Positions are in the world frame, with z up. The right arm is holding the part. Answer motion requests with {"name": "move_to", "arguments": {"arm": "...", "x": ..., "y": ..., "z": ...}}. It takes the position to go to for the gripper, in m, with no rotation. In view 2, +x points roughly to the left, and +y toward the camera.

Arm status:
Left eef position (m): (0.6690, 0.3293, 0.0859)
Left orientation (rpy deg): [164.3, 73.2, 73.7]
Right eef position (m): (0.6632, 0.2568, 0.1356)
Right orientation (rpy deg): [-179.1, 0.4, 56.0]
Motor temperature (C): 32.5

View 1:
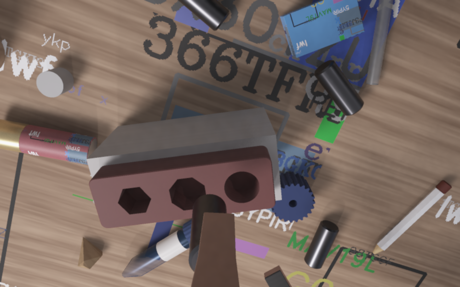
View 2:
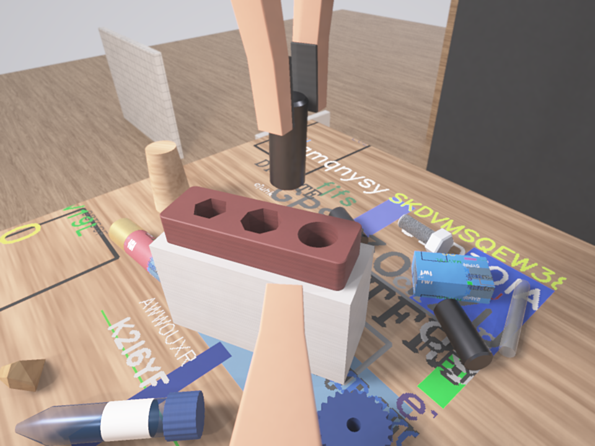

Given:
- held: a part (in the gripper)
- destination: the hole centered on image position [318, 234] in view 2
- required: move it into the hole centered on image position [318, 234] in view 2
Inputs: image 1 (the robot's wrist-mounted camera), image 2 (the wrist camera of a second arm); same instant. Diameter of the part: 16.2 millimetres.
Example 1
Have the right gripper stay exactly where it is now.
{"name": "move_to", "arguments": {"arm": "right", "x": 0.6632, "y": 0.2568, "z": 0.1356}}
